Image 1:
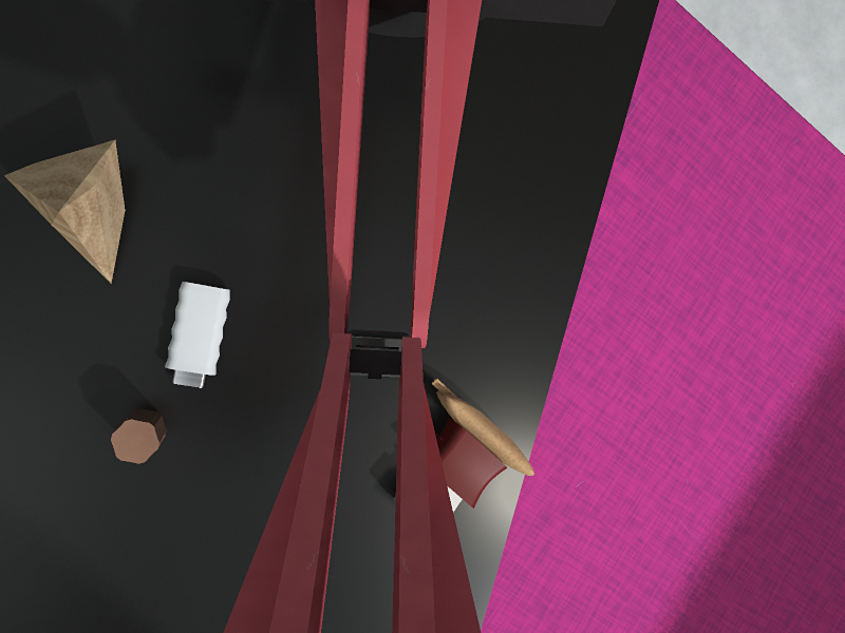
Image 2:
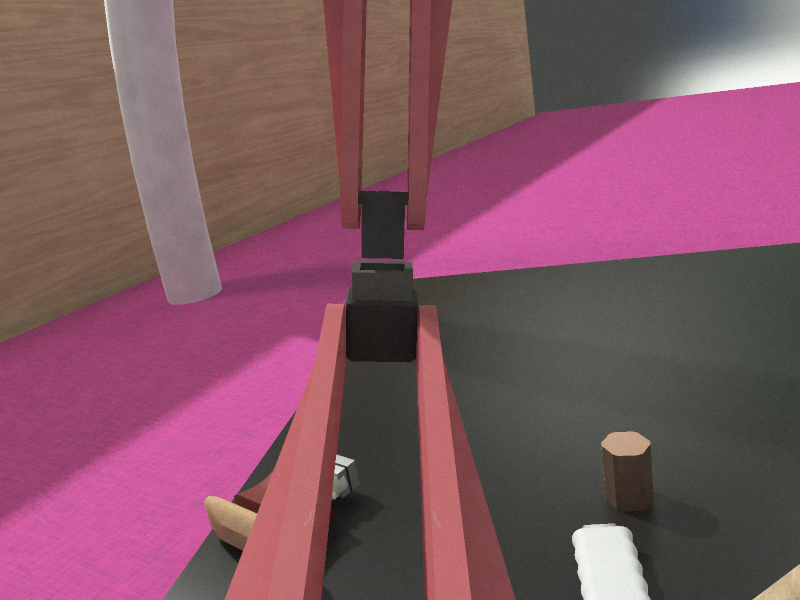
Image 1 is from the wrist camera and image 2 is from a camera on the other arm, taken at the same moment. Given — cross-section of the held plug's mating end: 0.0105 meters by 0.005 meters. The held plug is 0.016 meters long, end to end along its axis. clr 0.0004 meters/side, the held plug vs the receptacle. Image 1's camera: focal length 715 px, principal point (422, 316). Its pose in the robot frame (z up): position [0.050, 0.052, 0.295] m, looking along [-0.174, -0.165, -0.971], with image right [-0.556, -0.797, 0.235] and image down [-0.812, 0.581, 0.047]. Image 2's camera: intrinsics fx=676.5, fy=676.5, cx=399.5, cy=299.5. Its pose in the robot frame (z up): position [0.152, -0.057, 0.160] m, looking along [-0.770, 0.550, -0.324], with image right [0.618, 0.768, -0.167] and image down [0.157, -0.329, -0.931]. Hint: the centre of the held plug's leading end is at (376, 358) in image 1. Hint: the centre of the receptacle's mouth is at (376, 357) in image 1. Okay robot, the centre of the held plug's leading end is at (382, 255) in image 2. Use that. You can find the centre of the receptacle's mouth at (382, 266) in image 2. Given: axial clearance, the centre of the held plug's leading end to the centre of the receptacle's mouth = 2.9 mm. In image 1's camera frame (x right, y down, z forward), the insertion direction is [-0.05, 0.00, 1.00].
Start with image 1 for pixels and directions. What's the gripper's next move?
It's lined up and straight, so slide it straight in.
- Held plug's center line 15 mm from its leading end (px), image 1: (375, 361)
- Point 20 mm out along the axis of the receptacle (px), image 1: (375, 362)
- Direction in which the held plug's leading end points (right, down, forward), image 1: [-0.05, 0.00, 1.00]
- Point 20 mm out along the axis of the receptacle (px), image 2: (383, 188)
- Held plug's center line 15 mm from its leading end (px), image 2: (383, 197)
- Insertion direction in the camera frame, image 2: [-0.02, 0.93, 0.36]
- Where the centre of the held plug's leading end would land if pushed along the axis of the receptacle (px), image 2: (382, 266)
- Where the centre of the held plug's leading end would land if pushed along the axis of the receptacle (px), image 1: (376, 357)
